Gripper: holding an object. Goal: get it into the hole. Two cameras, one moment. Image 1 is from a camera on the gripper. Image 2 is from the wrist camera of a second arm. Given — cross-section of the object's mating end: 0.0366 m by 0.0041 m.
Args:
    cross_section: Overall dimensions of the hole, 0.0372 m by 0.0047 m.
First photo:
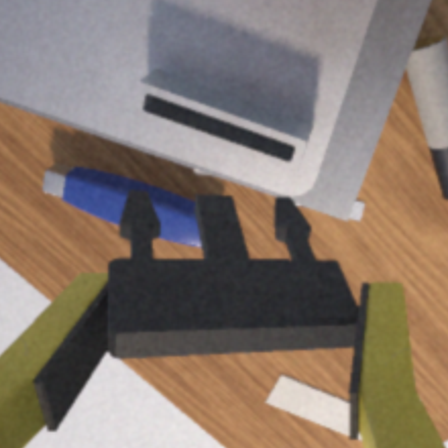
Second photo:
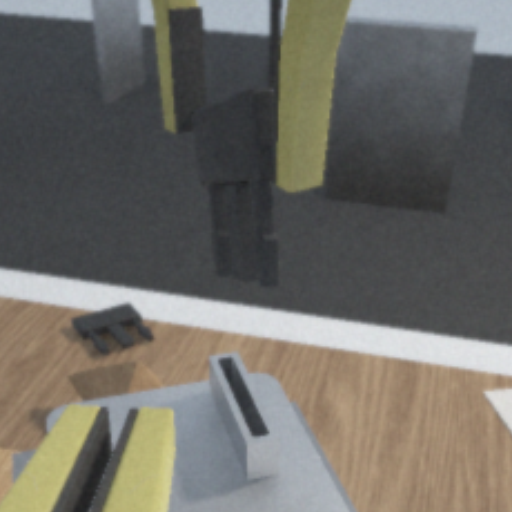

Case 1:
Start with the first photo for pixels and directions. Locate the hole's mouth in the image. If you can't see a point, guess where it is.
[220, 128]

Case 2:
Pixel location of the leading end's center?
[213, 202]

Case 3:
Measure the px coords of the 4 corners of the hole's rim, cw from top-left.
[145, 92], [296, 146], [291, 163], [142, 110]

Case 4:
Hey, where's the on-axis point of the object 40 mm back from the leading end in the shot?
[242, 327]

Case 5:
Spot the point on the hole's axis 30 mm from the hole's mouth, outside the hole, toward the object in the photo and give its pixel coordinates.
[185, 175]

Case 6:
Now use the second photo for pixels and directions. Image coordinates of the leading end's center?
[245, 280]

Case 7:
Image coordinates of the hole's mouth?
[241, 394]

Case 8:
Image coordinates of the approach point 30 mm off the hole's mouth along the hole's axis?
[240, 299]

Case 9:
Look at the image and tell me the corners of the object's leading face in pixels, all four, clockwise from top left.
[216, 276], [229, 274], [280, 285], [264, 288]

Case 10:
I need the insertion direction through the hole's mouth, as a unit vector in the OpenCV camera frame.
[-0.03, 0.80, 0.60]

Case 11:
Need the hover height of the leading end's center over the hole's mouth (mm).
31.1 mm

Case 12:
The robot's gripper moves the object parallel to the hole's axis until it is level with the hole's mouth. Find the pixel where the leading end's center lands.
[246, 378]

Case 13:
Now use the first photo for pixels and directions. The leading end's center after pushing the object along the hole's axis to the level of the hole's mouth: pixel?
[244, 150]

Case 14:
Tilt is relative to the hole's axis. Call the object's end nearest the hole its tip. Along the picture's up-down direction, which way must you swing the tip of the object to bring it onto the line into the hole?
Downward

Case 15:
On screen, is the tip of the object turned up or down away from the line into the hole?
up

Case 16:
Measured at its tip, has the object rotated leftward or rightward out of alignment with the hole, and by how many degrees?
Leftward, 19°

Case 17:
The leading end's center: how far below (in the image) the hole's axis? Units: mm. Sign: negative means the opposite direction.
5.5

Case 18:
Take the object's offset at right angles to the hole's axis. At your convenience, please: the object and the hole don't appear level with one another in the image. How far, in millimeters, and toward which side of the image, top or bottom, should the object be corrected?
Toward the top, 5.5 mm

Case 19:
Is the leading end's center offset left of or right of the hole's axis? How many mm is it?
Right, 5.3 mm

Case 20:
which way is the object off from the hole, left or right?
right

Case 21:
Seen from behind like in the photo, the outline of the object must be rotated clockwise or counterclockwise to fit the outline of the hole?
clockwise

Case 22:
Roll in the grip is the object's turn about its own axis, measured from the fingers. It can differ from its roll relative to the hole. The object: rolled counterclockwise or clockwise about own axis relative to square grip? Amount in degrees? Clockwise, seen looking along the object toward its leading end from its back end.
Clockwise, 13°
